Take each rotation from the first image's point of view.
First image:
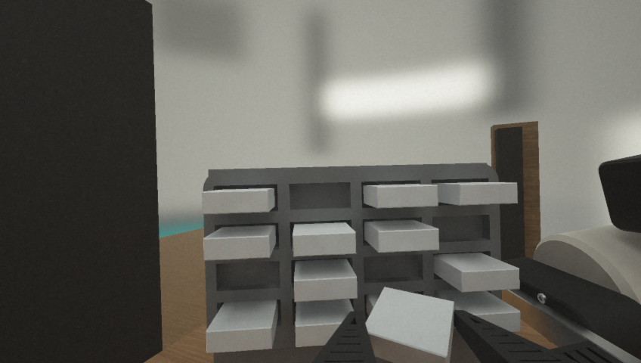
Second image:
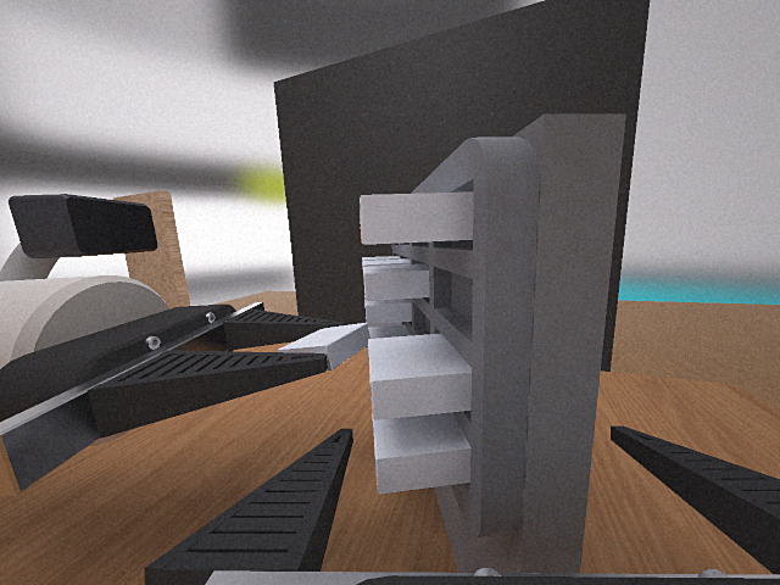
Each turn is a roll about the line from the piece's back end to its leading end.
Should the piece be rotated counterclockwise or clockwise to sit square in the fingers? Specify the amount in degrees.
clockwise, 5°

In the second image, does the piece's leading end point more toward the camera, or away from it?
toward

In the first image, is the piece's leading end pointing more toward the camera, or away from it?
away
